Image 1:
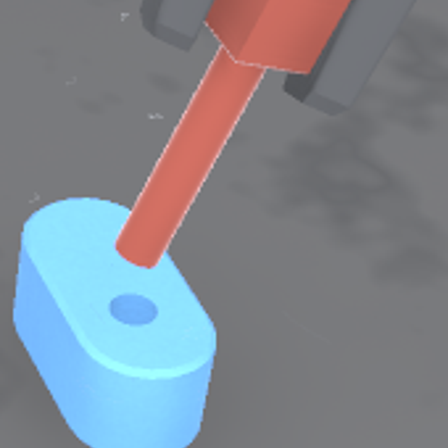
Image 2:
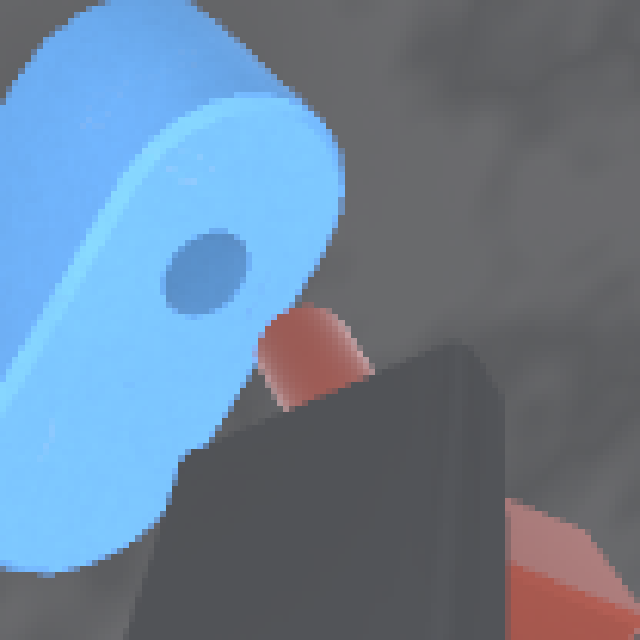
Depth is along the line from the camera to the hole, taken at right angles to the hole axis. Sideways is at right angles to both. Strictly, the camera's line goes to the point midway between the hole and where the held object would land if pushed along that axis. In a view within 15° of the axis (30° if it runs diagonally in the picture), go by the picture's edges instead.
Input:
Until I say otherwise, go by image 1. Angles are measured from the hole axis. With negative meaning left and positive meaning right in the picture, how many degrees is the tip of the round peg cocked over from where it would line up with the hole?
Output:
-17°
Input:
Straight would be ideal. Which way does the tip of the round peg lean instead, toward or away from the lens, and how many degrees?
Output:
Toward the lens, 9°
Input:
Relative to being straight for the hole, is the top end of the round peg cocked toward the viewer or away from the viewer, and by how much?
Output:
Away from the viewer, 9°
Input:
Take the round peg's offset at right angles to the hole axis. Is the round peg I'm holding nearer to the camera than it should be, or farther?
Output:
It's nearer than it should be.
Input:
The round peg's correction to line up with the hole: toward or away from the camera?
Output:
Away
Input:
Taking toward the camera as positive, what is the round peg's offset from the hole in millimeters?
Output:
1.1 mm
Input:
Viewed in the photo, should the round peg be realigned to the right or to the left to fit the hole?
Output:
Right
